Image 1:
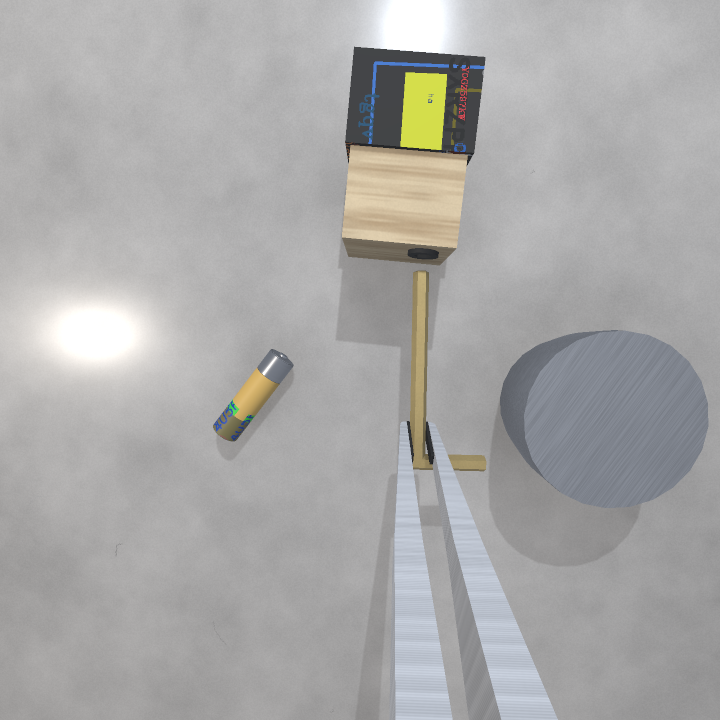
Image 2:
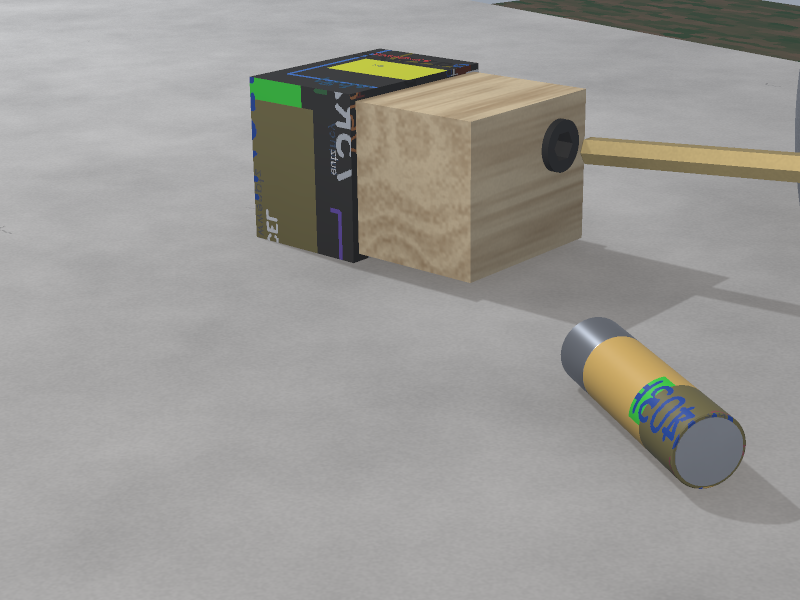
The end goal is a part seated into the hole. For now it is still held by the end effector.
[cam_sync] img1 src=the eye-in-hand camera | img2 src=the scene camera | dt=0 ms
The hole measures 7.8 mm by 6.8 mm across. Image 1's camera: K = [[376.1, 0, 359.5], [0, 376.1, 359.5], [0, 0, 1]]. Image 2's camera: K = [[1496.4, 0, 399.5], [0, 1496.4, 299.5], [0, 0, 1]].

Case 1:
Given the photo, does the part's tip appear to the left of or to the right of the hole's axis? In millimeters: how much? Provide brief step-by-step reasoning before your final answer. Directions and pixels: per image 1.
Leading end at (421, 271), hole at (422, 256)
Gap along the axis ≈ 6.8 mm
Pushed straight in, it lands at (422, 256)
Its miss has a component of 0.0 px to the right
Scale that way ≈ 2.32 px/mm
Offset = 0.0 / 2.32 = 0.0 mm
Final answer: 0.0 mm
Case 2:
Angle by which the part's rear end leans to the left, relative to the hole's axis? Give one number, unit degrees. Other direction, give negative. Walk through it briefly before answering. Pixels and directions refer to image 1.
Leading end at (421, 271)
50 mm back along its center line: (418, 386)
If it were straight, that would be at (408, 385)
The difference has a component of 10.3 px to the right
At about 2.29 px/mm, that's 10.3 / 2.29 = 4.5 mm
Its rear end leans asin(4.5 / 50) = 5° that way, so its leading end points to the left
Final answer: -5
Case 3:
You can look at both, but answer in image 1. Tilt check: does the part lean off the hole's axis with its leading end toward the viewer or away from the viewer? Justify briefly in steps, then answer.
If it were straight, the part would be seen about 80° from end-on
It's seen about 77° from end-on
Its rear end leans 80 - 77 = 3° toward the viewer, so its leading end points away from the viewer
Final answer: Away
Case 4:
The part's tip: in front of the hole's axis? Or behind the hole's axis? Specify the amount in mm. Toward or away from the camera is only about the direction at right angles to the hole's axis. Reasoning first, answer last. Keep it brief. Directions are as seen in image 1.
Image 1: leading end at (421, 271), hole at (422, 256)
Image 2: leading end at (586, 150), hole at (563, 146)
Let g be the gap along the axis, d the offset away from image 1's camera, and s the offset to the right in image 1
s ≈ 0.0 mm
In image 1 it looks 6.6 mm out along the axis: 0.98 g + 0.2 d = 6.6
In image 2 it looks 0.0 mm across the axis (down is positive): 0.92 d - 0.39 s = 0.0
Solving: g = 6.7 mm, d = 0.0 mm
Final answer: 0.0 mm
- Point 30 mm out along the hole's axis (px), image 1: (415, 325)
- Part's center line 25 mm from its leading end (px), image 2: (679, 157)
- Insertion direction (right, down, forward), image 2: [-0.75, -0.21, 0.62]
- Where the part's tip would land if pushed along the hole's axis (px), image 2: (563, 146)
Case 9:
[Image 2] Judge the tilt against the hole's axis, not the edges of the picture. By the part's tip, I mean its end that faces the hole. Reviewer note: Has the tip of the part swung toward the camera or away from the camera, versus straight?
The tip has swung 4° toward the camera.
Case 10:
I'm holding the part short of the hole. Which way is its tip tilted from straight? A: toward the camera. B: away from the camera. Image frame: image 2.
A
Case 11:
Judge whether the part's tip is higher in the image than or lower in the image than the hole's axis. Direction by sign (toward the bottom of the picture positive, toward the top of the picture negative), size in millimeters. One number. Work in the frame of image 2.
0.0
